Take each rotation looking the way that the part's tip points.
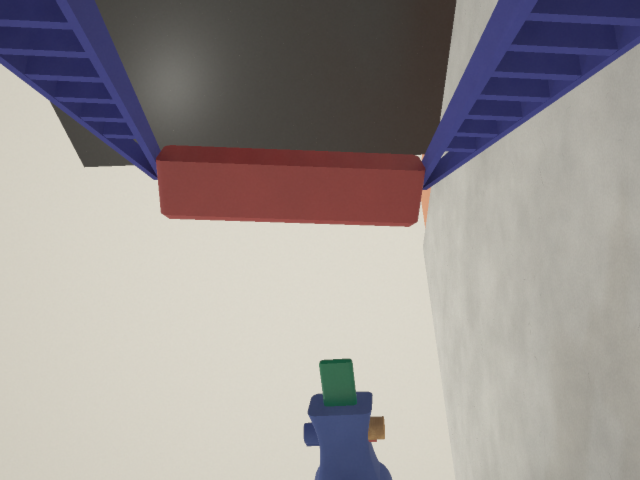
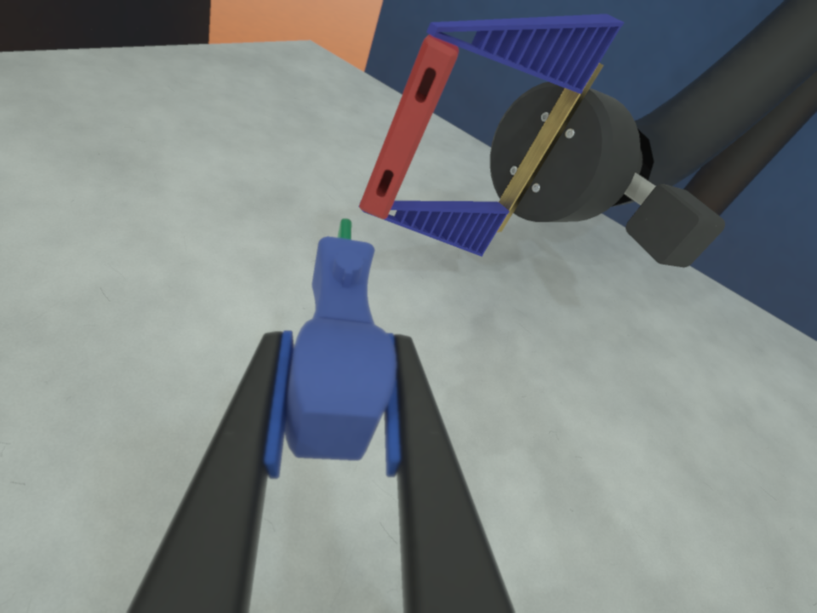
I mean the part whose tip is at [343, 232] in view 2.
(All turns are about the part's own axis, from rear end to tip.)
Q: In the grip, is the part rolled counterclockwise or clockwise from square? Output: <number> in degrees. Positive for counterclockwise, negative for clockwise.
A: -8

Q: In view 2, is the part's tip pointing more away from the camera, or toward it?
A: Away

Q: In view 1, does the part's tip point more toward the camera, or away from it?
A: Toward

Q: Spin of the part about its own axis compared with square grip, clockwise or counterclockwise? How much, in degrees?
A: Clockwise, 8°
